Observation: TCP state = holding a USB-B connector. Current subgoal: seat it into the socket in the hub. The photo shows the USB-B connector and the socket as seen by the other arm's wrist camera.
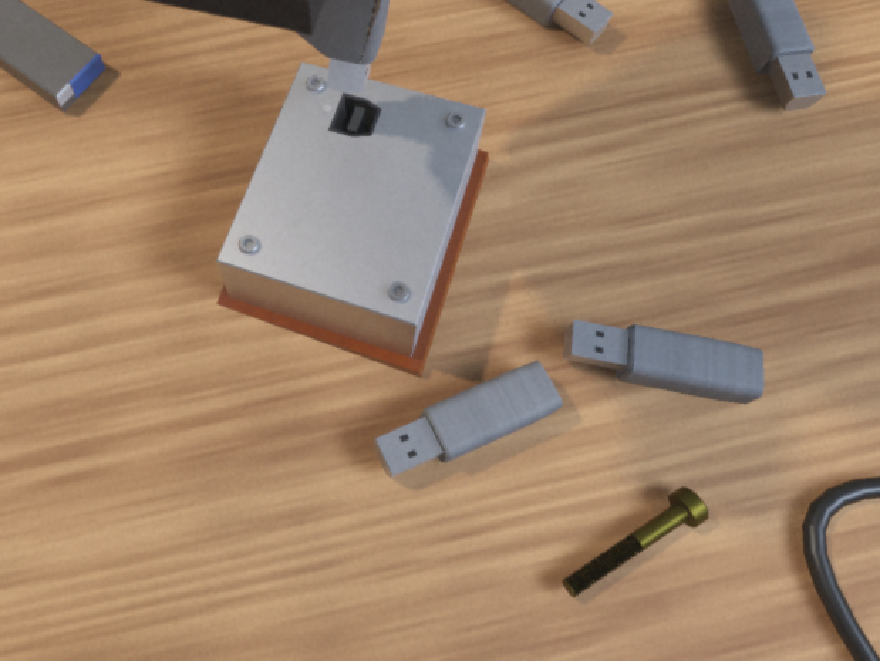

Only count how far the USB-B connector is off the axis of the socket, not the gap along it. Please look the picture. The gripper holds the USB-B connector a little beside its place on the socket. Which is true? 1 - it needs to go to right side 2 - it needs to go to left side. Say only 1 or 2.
1
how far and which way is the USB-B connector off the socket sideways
1.2 mm left
